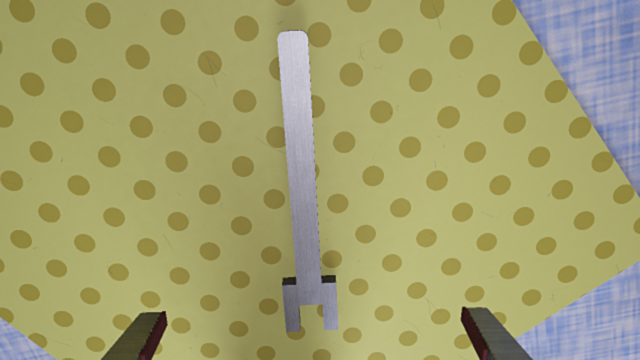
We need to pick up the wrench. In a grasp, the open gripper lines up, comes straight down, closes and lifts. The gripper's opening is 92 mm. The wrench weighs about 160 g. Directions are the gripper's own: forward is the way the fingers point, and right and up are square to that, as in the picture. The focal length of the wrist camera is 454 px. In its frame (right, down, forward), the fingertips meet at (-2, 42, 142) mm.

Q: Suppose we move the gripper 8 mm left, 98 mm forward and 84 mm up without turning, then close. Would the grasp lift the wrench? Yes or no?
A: No

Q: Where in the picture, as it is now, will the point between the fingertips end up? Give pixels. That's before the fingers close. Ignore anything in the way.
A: (294, 25)
